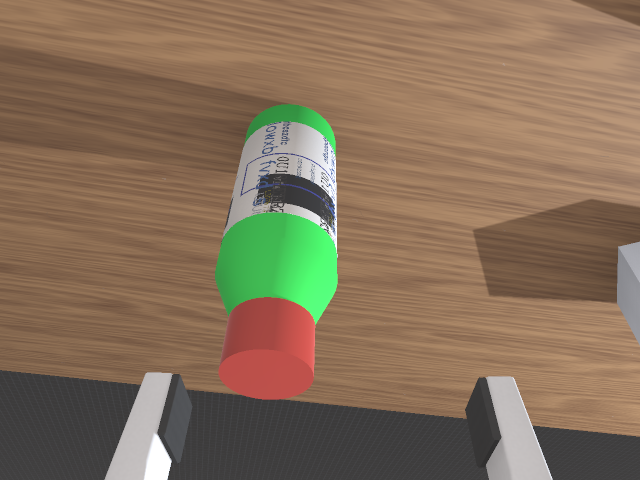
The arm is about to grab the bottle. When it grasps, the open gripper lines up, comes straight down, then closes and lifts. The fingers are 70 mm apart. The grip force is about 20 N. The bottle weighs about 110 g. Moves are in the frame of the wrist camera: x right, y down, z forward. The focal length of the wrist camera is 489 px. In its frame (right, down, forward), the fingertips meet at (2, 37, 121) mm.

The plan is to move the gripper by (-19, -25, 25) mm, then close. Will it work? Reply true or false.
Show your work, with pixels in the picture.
Open fingertips: (146, 279) and (380, 281)
Their height above the table: 102 mm
Way in: clear.
The fingers overlap it by 21 mm from their tips.
They meet a corner or a slope.
That's too steep for friction to hold.
Answer: false
